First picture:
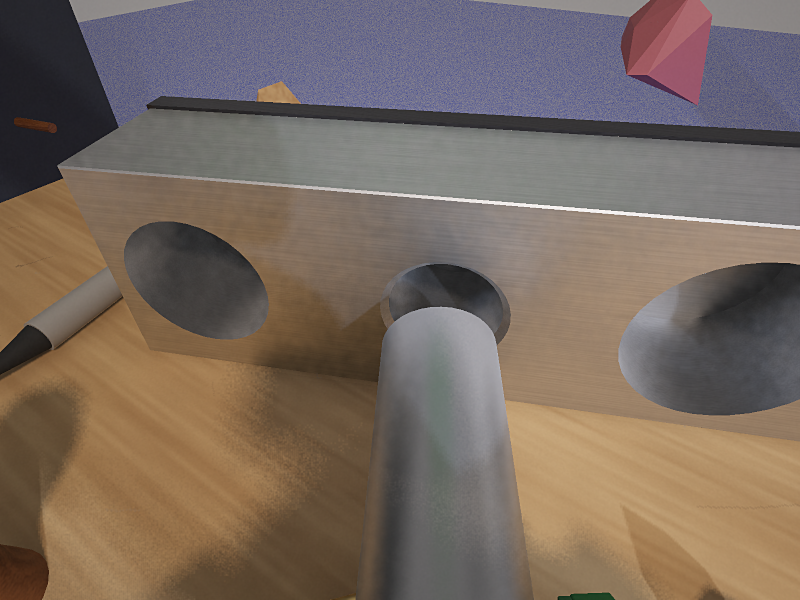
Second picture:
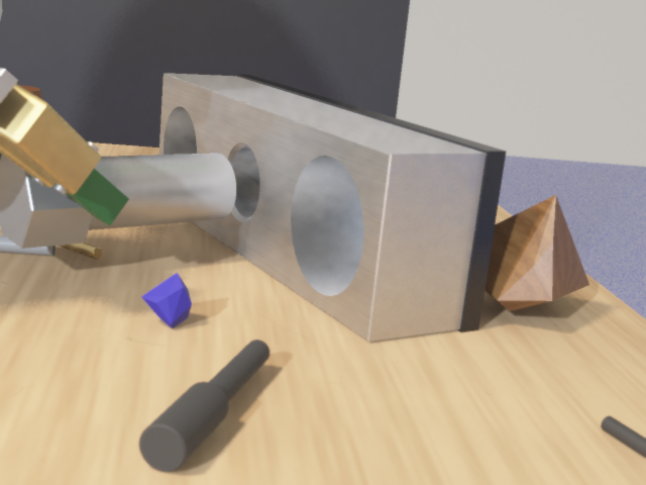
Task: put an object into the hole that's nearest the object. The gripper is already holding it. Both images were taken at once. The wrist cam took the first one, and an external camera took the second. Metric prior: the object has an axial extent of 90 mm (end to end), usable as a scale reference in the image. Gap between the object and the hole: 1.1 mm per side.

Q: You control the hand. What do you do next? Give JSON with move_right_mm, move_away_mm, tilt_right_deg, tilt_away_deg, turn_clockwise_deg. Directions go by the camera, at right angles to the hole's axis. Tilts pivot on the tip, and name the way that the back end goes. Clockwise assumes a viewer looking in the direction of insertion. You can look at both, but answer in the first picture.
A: {"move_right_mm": -0.2, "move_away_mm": -1.5, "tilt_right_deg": -8, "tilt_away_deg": 1, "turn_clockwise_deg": 0}
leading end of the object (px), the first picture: x=438, y=349
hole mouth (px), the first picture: x=443, y=315
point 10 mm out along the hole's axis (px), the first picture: x=439, y=341
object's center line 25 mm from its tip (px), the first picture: x=440, y=435
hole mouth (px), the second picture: x=241, y=182
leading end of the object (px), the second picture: x=217, y=186
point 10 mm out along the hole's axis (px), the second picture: x=220, y=182
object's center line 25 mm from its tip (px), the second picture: x=166, y=189
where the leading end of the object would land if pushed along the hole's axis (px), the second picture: x=241, y=185
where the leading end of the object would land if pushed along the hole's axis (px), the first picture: x=443, y=319
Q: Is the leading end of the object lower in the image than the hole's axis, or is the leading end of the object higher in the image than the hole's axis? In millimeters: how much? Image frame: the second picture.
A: 1.5 mm lower
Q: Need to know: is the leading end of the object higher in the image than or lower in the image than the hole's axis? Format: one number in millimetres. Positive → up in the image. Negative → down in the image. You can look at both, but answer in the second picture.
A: -1.5
